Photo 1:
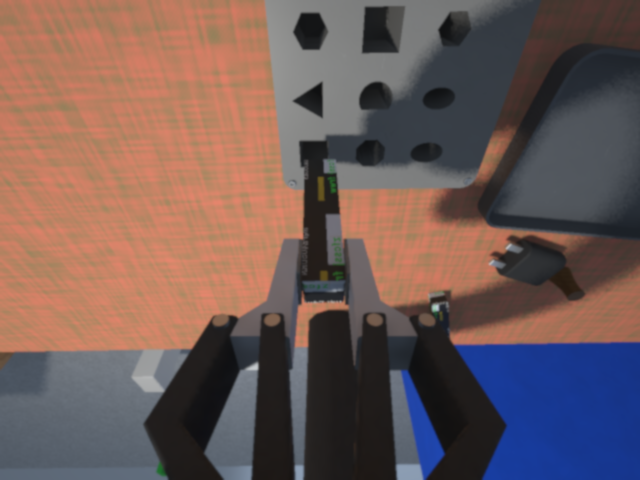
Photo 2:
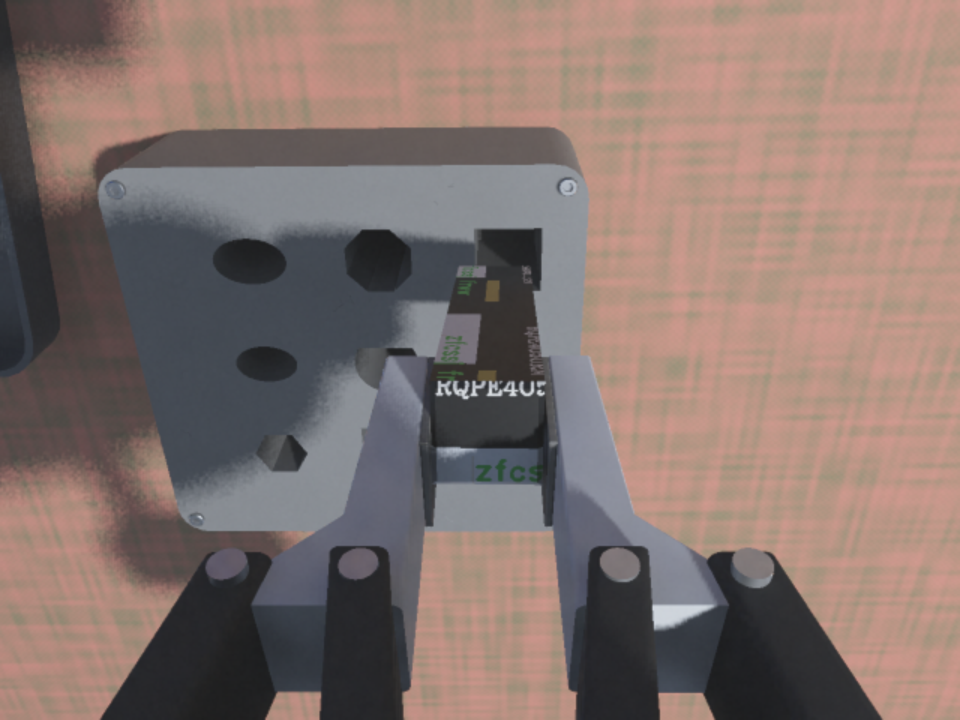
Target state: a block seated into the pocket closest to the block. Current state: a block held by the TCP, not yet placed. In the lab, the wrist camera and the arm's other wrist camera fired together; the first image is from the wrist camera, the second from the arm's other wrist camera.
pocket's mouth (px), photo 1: (314, 154)
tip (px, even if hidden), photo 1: (320, 171)
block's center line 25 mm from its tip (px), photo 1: (321, 202)
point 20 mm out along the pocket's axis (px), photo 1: (313, 170)
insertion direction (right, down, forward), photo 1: [0.00, -0.66, 0.75]
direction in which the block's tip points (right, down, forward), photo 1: [-0.02, -0.78, 0.63]
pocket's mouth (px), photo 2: (508, 260)
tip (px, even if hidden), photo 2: (494, 299)
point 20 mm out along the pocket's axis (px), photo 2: (509, 291)
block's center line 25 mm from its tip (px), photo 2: (492, 330)
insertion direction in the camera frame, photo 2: [0.02, -0.49, 0.87]
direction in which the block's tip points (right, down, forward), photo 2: [0.03, -0.33, 0.94]
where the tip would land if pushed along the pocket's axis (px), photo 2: (494, 263)
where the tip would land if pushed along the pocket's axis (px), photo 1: (319, 153)
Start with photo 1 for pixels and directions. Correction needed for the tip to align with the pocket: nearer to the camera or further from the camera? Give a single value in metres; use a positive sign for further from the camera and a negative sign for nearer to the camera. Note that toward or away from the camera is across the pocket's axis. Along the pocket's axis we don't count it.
0.0010
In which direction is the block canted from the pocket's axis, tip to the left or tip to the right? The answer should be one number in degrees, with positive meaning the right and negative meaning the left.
-1
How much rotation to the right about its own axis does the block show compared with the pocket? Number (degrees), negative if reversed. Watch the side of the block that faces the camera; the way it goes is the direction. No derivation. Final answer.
0
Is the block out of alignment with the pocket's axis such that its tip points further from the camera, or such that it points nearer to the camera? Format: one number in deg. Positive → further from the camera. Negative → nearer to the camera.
-10
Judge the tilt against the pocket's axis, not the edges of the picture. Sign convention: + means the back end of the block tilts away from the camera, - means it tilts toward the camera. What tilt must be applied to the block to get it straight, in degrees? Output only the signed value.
-10
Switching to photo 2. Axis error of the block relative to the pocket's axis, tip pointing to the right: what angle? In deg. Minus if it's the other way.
1
